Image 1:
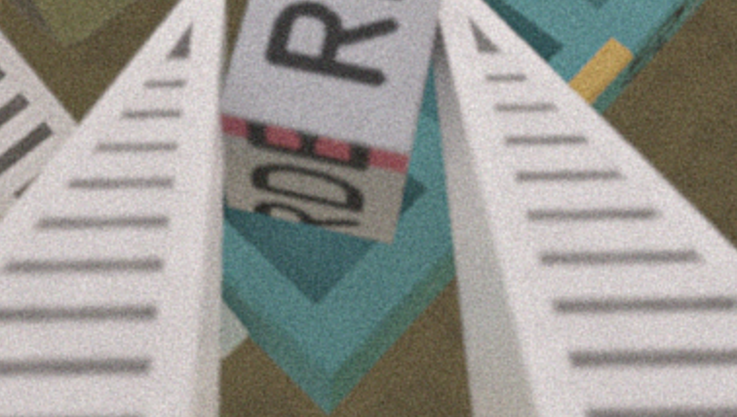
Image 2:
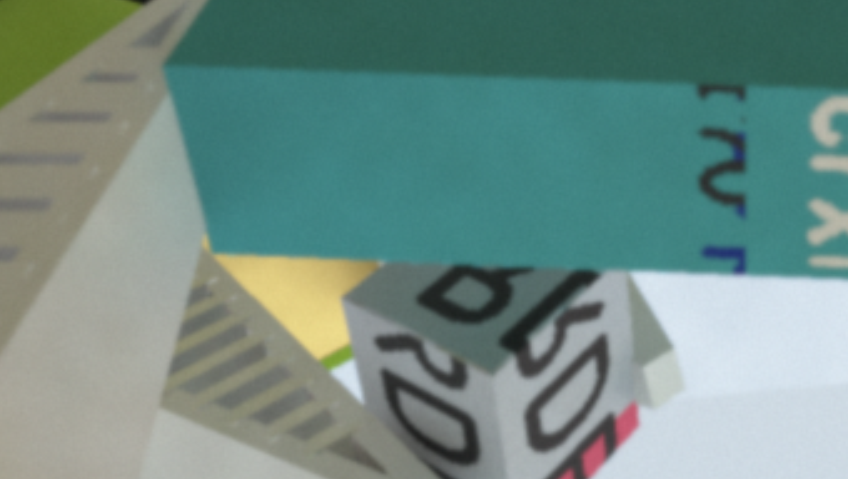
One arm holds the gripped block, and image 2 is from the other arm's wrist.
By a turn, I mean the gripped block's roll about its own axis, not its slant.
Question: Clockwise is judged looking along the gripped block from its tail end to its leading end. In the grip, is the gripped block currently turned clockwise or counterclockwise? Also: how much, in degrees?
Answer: Clockwise, 15°
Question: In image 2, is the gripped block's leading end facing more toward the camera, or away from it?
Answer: Toward
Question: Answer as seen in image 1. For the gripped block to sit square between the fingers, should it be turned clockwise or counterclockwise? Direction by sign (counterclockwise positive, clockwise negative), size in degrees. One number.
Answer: 15
